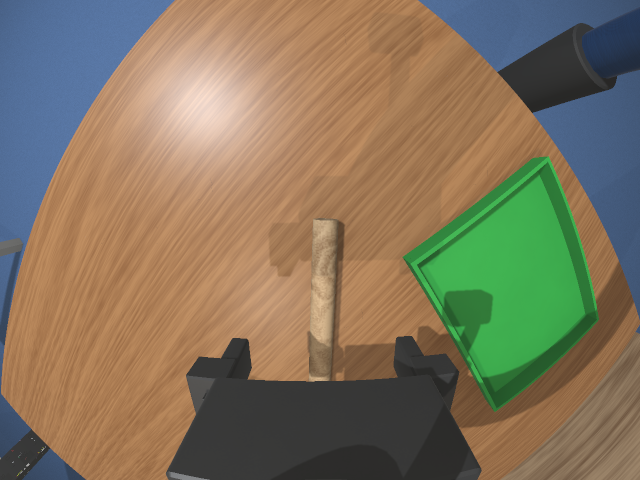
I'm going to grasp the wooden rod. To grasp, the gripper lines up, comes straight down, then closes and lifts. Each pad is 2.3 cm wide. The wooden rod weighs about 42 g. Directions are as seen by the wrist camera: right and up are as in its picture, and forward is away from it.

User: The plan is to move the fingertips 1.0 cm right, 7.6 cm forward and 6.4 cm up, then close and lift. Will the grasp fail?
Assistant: No
